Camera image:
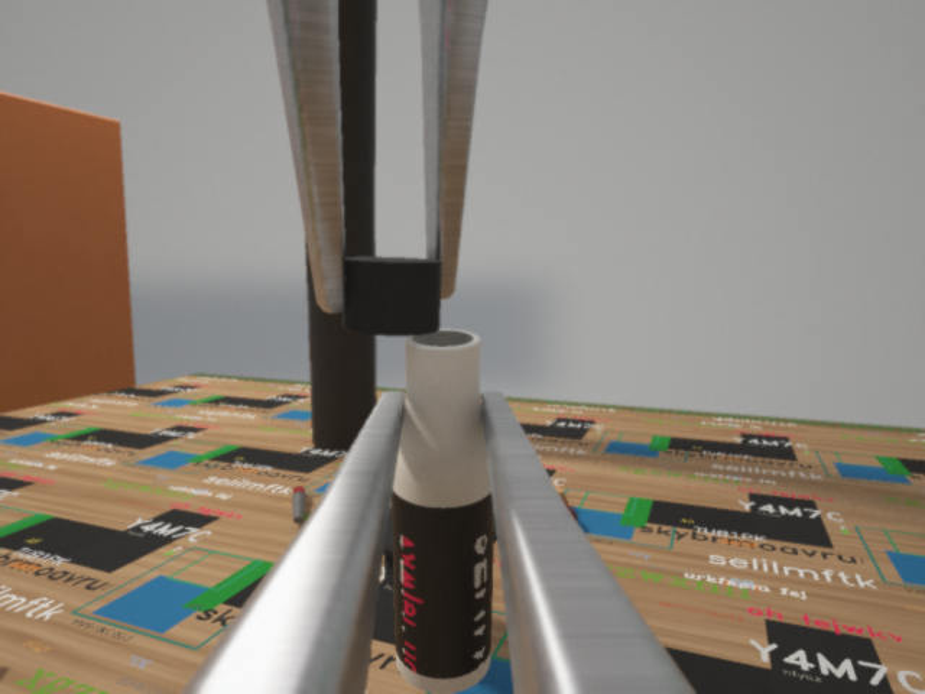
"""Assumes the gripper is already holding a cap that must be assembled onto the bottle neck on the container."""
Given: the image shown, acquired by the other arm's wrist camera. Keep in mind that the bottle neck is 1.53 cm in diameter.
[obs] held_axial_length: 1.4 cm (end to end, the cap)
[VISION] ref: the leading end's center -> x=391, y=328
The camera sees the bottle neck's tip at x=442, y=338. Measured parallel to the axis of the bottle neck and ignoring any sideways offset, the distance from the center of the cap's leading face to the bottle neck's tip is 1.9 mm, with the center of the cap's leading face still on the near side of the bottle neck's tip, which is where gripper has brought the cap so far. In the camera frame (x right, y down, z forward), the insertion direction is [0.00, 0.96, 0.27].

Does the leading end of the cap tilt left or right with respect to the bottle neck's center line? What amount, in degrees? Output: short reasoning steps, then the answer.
Leading end at x=391, y=328
10 mm back along its center line: x=392, y=278
If it were straight, that would be at x=390, y=279
The difference has a component of 2.0 px right
At about 5.05 px/mm, that's 2.0 / 5.05 = 0.4 mm
Its tail end leans asin(0.4 / 10) = 2° that way, so its leading end points left
Final answer: Left, 2°
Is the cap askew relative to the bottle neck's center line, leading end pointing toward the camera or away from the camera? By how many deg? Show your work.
If it were straight, the cap would be seen about 76° from end-on
It's seen about 81° from end-on
Its tail end leans 81 - 76 = 5° away from the camera, so its leading end points toward the camera
Final answer: Toward, 5°
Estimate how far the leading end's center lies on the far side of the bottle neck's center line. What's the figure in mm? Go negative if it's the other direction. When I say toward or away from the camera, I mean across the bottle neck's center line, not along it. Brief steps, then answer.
Leading end at x=391, y=328, bottle neck at x=442, y=338
Gap along the axis ≈ 1.9 mm
Pushed straight on, it lands at x=391, y=337
Its miss has a component of 1.3 px away from the camera
Scale that way ≈ 1.31 px/mm
Offset = 1.3 / 1.31 = 1.0 mm
Final answer: 1.0
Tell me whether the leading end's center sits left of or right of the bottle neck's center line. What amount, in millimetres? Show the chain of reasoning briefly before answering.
Leading end at x=391, y=328, bottle neck at x=442, y=338
Gap along the axis ≈ 1.9 mm
Pushed straight on, it lands at x=391, y=337
Its miss has a component of 51.0 px left
Scale that way ≈ 4.95 px/mm
Offset = 51.0 / 4.95 = 10.3 mm
Final answer: Left, 10.3 mm
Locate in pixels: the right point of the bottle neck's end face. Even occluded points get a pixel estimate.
x=480, y=337
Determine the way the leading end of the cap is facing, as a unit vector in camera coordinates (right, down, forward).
[-0.03, 0.98, 0.17]
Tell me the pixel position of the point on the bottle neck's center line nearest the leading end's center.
x=442, y=328
